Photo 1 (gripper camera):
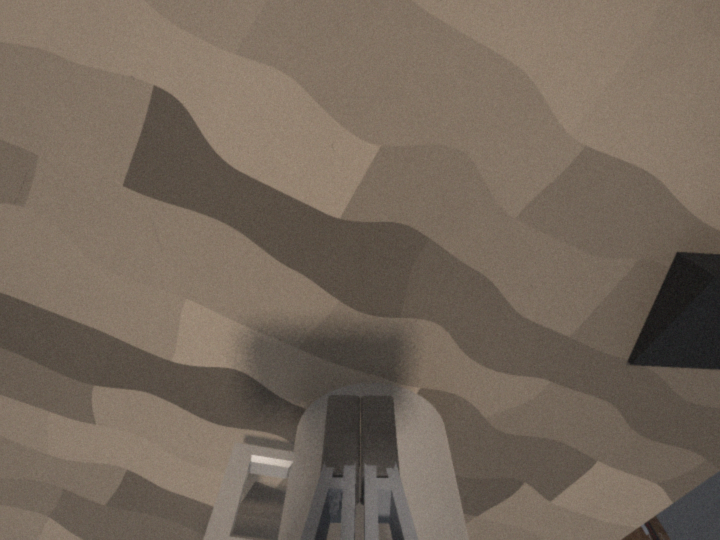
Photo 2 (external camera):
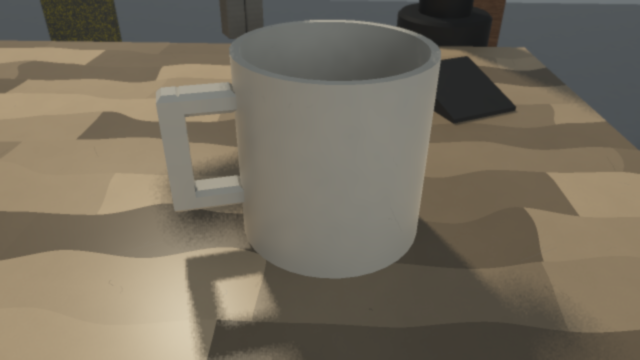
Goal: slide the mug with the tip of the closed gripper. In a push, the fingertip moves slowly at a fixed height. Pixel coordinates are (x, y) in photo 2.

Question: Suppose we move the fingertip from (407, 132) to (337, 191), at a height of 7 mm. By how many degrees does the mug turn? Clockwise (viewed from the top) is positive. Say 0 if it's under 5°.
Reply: 0
